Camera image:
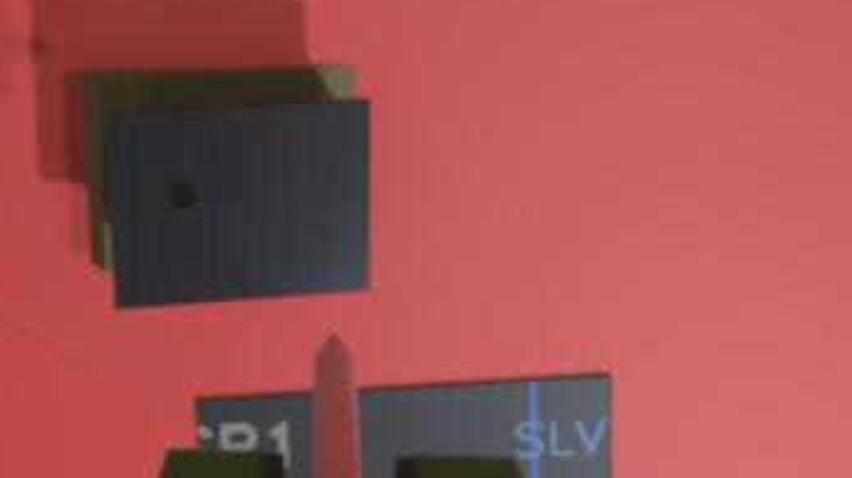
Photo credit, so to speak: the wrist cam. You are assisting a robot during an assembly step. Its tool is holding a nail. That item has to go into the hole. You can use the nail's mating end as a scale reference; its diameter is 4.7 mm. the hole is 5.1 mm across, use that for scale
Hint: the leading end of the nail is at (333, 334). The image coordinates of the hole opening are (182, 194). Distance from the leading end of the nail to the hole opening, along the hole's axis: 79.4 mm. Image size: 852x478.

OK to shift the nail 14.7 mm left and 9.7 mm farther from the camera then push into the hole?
Not yet. Tilt the nail's tail end 10° right and 3° farther from the camera, pivoting on its tip. Then make that move, and push it straight in.
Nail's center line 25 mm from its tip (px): (336, 454)
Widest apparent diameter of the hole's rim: 28 px
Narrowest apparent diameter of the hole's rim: 26 px
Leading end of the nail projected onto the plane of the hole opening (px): (244, 121)
